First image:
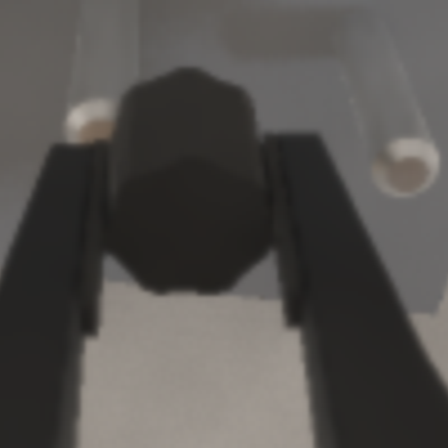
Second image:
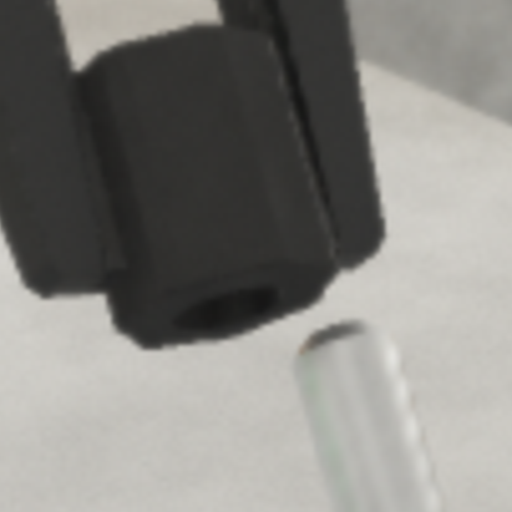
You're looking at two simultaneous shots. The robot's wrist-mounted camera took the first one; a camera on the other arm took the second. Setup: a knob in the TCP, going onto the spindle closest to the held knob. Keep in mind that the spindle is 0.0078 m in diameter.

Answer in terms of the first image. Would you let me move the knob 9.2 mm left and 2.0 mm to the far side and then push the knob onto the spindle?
Yes. It's already straight, so go ahead.
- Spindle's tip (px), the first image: (100, 137)
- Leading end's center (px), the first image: (185, 132)
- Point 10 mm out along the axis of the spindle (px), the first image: (96, 187)
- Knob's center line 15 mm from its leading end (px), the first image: (188, 211)
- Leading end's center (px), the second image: (229, 309)
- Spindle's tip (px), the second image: (337, 332)
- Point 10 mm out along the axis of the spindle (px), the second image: (299, 205)
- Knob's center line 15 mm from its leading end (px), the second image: (175, 115)
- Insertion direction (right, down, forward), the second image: [0.26, 0.91, -0.33]
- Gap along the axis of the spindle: 2.2 mm
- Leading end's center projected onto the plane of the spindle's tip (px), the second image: (237, 337)
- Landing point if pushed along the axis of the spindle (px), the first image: (184, 122)

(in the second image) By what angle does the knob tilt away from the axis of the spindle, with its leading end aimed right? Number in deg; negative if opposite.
0.0

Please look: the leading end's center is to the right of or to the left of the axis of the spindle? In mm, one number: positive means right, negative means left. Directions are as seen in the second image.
-6.9
